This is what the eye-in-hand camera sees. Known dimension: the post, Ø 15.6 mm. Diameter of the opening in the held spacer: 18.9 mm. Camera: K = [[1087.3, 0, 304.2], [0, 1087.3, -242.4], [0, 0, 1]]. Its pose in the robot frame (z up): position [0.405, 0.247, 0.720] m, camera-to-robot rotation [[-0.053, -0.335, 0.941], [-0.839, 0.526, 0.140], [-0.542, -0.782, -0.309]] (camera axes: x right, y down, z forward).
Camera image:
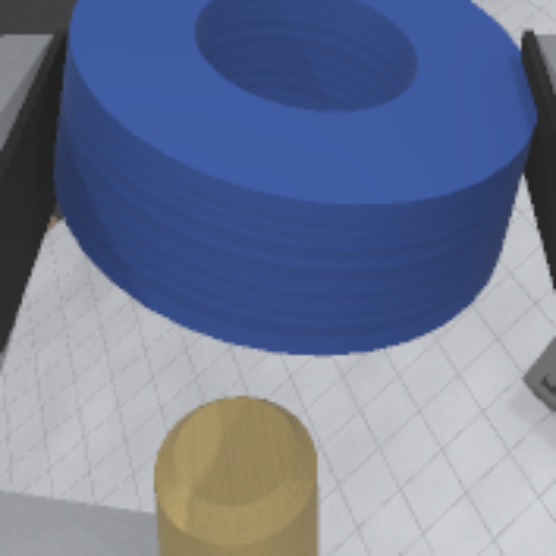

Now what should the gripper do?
Swing the held spacer's tail end 10° left, pivoting on its leading end. Move the held spacer 4.9 mm left. Then push it straight on.
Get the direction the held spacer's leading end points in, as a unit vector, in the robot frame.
[-0.03, 0.68, -0.74]
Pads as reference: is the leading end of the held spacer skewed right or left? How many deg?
10° left
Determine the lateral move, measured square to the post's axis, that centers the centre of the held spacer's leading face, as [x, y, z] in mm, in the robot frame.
[0.2, 4.2, 2.6]
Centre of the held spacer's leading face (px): (281, 173)
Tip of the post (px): (235, 449)
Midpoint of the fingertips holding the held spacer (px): (294, 89)
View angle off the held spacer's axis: 52°
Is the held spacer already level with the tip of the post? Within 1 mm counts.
No
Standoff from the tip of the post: 30.7 mm
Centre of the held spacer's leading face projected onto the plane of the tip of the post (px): (287, 447)
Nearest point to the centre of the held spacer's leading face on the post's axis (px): (224, 174)
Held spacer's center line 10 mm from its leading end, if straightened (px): (279, 72)
